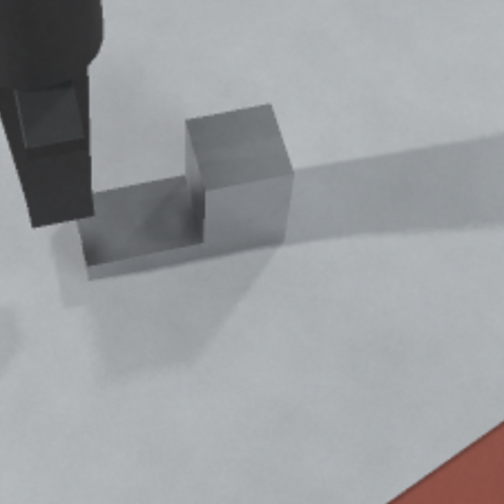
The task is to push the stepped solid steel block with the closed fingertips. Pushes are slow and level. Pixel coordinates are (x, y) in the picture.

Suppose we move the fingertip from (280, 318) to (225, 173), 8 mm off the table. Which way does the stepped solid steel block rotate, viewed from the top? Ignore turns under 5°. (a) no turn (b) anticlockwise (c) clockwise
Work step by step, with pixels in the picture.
In the picture, it goes mostly up.
The center of mass is at (211, 193). Projected to the push's height, it's at (210, 209).
The push's line passes right of the center of mass.
Pushing up, right of the center of mass, turns it counterclockwise.
Answer: b
